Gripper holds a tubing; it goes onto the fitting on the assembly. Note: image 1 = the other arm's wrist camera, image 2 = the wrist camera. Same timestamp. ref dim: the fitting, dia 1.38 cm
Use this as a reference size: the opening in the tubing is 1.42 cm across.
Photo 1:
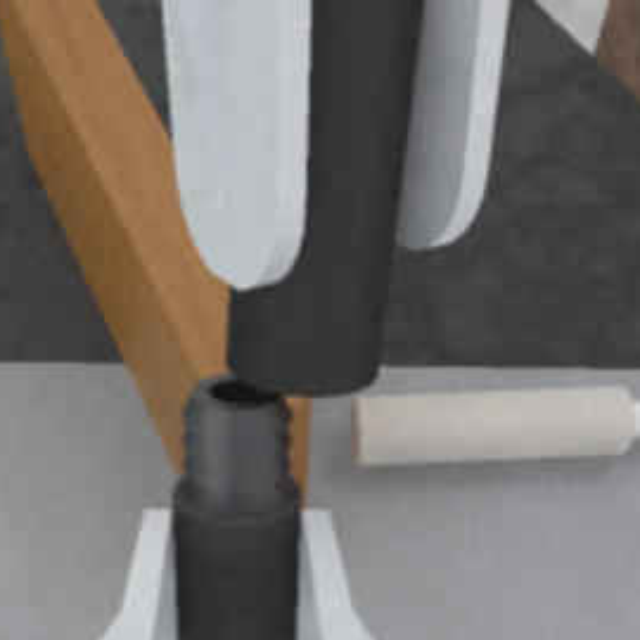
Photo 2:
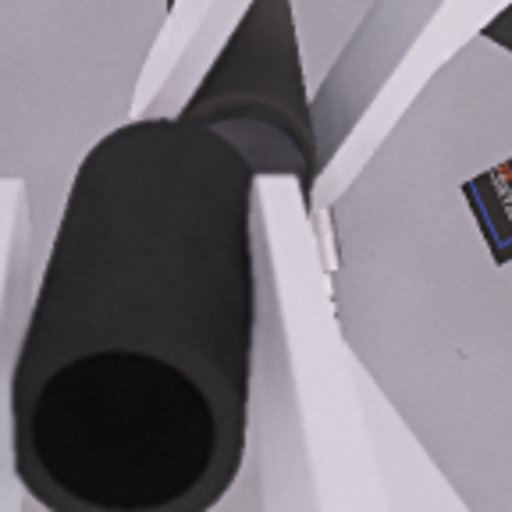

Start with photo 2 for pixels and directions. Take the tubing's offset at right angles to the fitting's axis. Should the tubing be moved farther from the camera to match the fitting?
Yes
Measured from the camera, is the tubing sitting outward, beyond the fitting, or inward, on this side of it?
Inward
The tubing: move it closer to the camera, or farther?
Farther
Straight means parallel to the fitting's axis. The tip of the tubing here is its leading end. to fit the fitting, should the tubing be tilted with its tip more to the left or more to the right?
left
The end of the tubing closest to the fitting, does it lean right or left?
It leans right.
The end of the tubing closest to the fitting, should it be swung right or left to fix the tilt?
It should be swung left.
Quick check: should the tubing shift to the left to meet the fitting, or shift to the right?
It should shift to the right.
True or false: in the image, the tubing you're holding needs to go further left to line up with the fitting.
False
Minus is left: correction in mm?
8 mm
